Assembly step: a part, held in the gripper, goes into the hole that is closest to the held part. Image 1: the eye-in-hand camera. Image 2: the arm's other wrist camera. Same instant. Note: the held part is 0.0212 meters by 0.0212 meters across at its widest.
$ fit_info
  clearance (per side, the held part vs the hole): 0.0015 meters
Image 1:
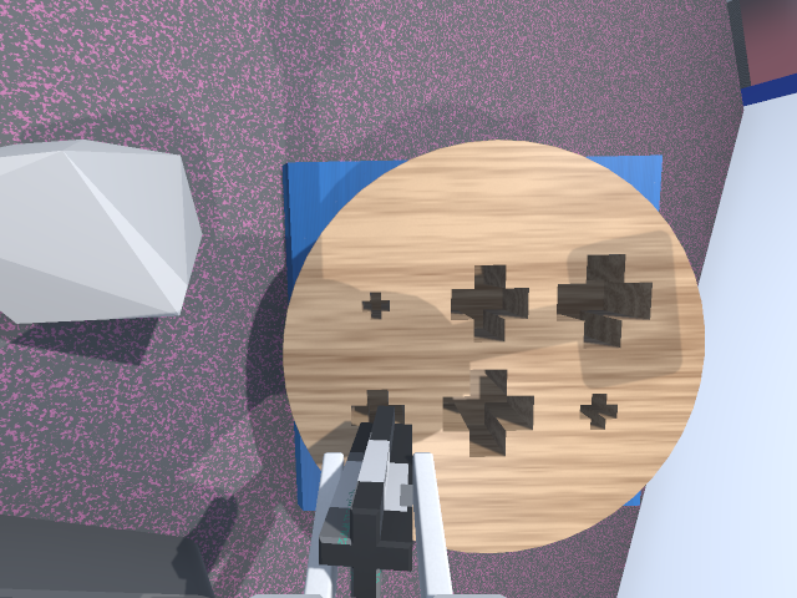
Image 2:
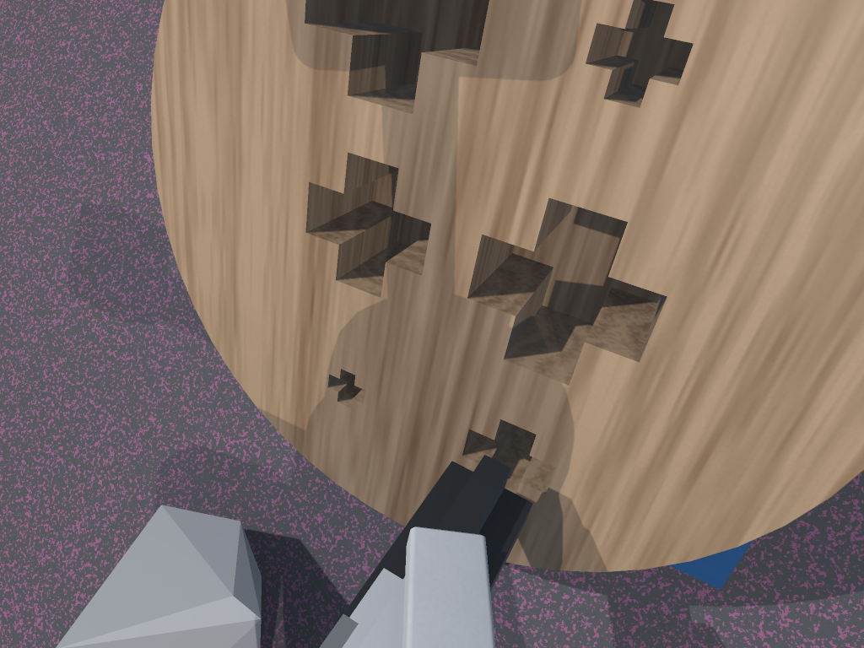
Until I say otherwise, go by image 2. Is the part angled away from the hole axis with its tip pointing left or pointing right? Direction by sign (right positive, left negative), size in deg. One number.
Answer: +2

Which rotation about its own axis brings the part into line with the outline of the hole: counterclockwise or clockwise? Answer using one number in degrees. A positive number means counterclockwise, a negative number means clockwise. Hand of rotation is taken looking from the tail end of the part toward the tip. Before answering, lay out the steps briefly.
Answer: Across its tip, its midline runs from [454, 469] to [527, 508]
Matched to the hole, that would run from [454, 469] to [527, 507]
So it's rolled about 1° clockwise
Answer: +1

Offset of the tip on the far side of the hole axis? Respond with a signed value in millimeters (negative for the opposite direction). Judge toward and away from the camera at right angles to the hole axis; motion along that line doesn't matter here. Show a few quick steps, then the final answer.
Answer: Image 2: tip at [490, 488], hole at [507, 461]
Image 1: tip at [386, 430], hole at [377, 415]
Let g be the gap along the axis, d the offset away from image 2's camera, and s the offset to the right in image 2
s ≈ -0.6 mm
In image 2 it looks 7.6 mm out along the axis: 0.67 g + 0.74 d = 7.6
In image 1 it looks 3.6 mm across the axis (right is positive): -0.99 d - 0.11 s = 3.6
Solving: g = 15.3 mm, d = -3.6 mm
Answer: -3.6

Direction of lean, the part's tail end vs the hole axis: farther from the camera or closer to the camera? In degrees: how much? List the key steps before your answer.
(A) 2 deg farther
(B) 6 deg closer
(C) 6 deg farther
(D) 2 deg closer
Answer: Tip at [490, 488]
30 mm back along its center line: [429, 588]
If it were straight, that would be at [438, 584]
The difference has a component of 8.9 px farther from the camera
At about 3.08 px/mm, that's 8.9 / 3.08 = 2.9 mm
Its tail end leans asin(2.9 / 30) = 6° that way, so its tip points closer to the camera
Answer: C
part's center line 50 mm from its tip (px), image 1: [373, 504]
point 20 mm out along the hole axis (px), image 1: [377, 436]
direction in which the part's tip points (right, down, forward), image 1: [0.09, -0.06, 0.99]
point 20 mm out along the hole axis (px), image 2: [480, 512]
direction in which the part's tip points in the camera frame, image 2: [0.48, -0.47, 0.74]
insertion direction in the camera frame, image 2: [0.42, -0.41, 0.81]
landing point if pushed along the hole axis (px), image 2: [510, 451]
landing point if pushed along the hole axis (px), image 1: [385, 415]

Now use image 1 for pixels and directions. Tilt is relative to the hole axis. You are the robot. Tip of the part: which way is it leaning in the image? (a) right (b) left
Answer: a
